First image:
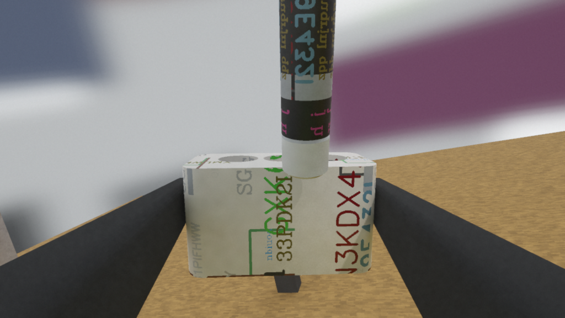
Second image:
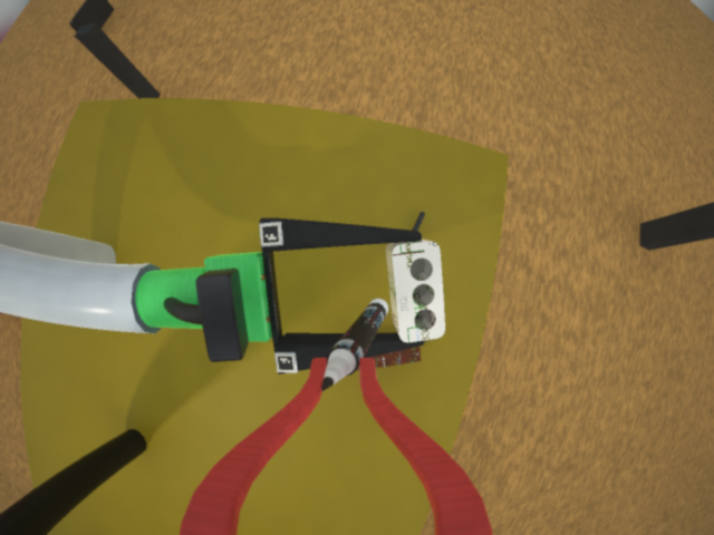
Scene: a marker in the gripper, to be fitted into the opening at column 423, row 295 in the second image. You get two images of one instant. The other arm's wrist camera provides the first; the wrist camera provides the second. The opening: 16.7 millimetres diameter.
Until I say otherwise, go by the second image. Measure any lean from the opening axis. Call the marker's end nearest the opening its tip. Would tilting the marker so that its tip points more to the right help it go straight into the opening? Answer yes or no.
no
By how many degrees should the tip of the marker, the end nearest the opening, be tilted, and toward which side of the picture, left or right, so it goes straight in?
14° to the left
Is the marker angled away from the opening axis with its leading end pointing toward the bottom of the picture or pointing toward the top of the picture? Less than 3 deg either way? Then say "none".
none
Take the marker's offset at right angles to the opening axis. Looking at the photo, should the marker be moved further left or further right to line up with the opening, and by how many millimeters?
Further right, 32.6 mm
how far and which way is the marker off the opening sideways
32.6 mm left
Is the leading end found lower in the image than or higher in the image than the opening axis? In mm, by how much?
8.8 mm lower
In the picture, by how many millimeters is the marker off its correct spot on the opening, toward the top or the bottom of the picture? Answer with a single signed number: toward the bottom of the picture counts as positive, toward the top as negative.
+8.8 mm
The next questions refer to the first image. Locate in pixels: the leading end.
[304, 170]
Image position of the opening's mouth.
[283, 158]
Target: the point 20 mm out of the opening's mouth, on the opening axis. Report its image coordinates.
[282, 109]
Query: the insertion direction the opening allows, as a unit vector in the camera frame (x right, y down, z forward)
[0.01, 0.98, 0.17]
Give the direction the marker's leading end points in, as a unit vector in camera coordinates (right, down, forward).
[0.02, 0.91, 0.41]
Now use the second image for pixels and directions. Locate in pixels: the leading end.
[378, 308]
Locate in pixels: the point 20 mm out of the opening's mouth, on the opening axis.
[430, 301]
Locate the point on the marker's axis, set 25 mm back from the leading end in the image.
[372, 317]
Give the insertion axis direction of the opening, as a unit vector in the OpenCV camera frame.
[-0.01, -0.13, 0.99]
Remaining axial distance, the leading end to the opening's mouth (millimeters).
1.6 mm
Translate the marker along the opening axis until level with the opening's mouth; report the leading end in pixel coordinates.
[378, 307]
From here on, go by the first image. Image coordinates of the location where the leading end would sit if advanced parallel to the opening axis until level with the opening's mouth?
[304, 175]
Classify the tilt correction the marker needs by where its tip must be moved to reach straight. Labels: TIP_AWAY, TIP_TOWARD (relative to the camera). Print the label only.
TIP_TOWARD
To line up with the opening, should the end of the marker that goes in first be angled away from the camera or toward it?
toward
